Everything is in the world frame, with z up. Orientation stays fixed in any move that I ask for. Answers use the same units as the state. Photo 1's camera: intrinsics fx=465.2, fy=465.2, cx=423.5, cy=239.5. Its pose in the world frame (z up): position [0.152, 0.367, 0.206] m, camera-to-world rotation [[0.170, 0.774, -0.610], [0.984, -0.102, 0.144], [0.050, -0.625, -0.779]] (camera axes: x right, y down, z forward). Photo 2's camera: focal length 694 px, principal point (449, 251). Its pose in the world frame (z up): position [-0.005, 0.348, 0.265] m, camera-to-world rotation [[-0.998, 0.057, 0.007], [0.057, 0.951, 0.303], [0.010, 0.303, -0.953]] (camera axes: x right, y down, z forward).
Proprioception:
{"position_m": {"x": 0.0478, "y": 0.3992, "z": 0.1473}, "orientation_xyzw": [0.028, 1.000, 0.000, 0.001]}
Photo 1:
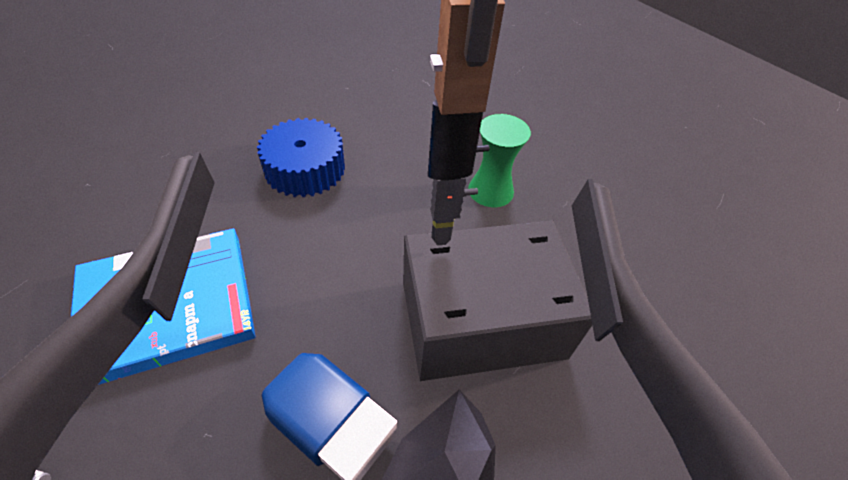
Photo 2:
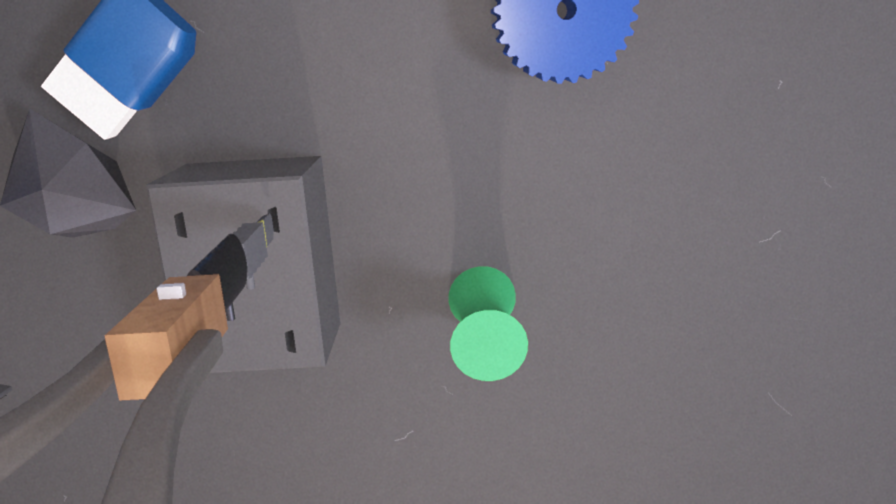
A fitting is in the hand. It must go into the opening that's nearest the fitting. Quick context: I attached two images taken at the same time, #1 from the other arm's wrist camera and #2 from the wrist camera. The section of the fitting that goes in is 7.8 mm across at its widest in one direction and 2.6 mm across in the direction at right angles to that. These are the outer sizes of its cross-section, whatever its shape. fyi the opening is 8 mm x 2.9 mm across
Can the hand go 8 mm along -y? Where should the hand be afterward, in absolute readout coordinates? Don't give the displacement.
{"x": 0.0478, "y": 0.3912, "z": 0.1473}
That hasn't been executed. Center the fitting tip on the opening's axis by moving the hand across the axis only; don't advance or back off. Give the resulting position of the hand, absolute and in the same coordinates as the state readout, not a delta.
{"x": 0.0478, "y": 0.3992, "z": 0.1473}
